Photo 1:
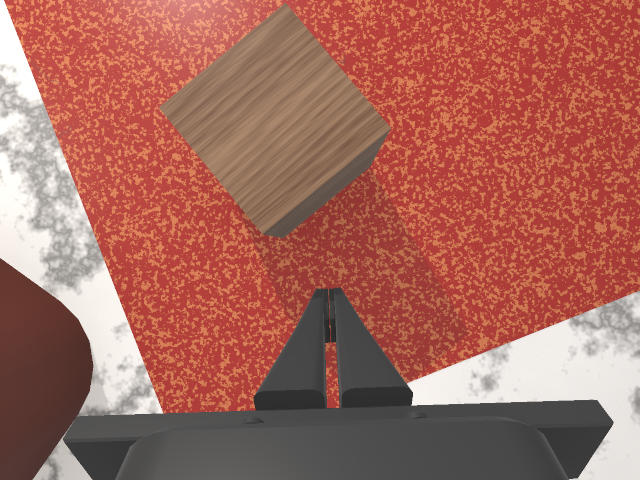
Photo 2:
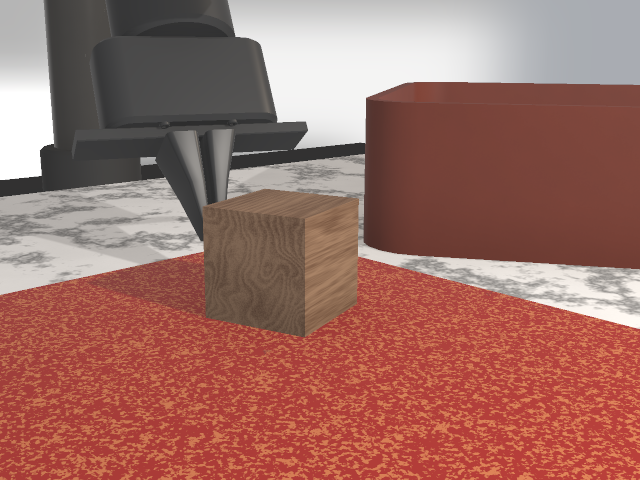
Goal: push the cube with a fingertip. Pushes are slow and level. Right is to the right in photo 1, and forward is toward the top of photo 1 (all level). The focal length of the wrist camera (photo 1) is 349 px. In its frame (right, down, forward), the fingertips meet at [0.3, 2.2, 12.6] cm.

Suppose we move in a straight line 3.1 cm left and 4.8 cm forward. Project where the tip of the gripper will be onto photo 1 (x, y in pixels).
[243, 167]

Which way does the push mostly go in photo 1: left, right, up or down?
up

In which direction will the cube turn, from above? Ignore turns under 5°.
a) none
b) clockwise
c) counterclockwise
b
